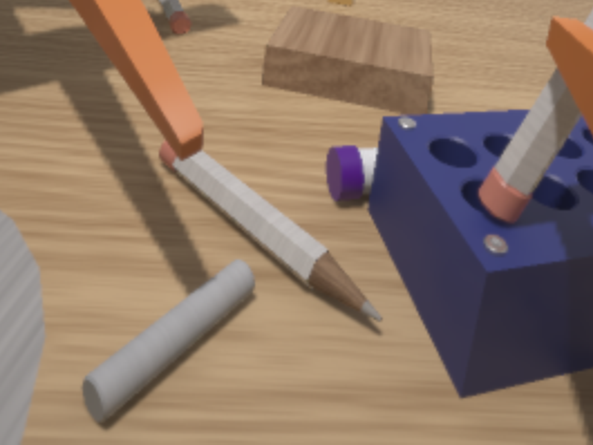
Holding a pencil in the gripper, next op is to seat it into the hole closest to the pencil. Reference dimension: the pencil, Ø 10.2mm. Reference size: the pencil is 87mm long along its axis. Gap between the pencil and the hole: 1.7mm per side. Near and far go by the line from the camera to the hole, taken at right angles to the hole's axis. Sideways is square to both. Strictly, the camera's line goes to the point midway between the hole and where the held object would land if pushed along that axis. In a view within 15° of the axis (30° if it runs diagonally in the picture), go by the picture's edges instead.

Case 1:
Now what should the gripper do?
Tilt the pencil's top 18° left and 10° closer to the camera, pivoting on its leading end. Shift the pencil 2 mm left and 6 mm farther from the camera. Then push it straight in.
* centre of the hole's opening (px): [489, 195]
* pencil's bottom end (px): [495, 208]
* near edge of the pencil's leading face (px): [494, 216]
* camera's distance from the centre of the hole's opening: 16.3 cm
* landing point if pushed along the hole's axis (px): [494, 213]
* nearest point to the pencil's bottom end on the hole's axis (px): [490, 190]
